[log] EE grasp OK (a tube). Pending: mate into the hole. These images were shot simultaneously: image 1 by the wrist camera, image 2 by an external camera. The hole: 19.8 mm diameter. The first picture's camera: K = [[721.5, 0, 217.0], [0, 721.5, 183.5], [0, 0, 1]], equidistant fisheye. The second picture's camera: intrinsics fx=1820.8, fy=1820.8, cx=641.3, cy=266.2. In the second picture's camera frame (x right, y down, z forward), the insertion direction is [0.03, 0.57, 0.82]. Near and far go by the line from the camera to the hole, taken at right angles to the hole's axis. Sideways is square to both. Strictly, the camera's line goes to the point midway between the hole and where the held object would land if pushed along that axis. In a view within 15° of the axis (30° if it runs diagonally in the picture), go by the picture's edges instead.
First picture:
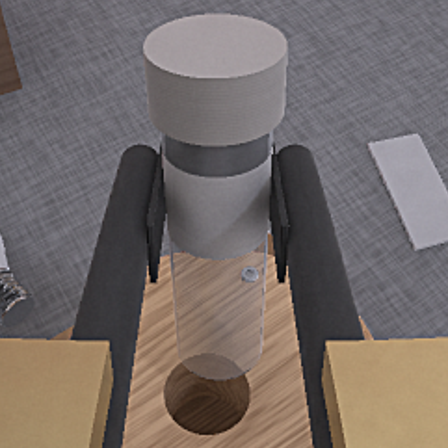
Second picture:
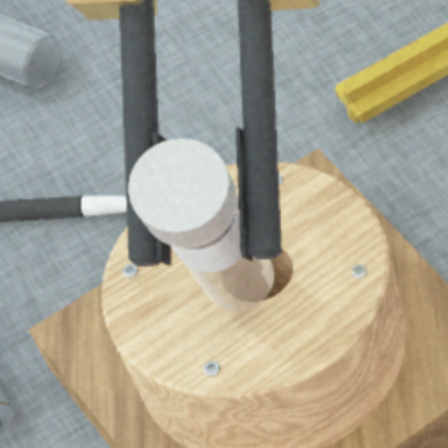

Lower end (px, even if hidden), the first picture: (219, 348)
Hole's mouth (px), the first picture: (207, 393)
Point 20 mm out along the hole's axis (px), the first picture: (207, 363)
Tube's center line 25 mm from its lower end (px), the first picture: (218, 269)
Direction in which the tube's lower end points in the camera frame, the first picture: [0.01, 0.79, 0.61]
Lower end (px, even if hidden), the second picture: (239, 278)
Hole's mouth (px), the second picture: (257, 272)
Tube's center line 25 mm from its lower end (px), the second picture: (220, 250)
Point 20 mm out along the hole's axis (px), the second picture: (242, 229)
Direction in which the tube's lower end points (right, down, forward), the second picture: [-0.02, 0.29, 0.96]
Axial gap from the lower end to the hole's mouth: 8.6 mm
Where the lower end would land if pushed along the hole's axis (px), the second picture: (245, 296)
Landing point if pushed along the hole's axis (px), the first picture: (218, 362)
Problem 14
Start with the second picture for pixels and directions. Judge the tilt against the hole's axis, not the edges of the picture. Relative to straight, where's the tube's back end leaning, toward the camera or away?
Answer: It's leaning toward the camera.
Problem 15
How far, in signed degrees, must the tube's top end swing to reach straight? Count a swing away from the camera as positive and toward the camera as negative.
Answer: +17°
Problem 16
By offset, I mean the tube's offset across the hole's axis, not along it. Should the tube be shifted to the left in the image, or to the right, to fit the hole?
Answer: It should be shifted to the right.
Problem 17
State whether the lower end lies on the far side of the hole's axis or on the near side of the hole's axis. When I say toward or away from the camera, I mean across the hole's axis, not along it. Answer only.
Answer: Near side
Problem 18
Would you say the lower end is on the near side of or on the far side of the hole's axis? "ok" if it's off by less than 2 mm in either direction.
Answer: Near side
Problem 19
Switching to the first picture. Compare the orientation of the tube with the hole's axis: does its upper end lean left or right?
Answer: Left
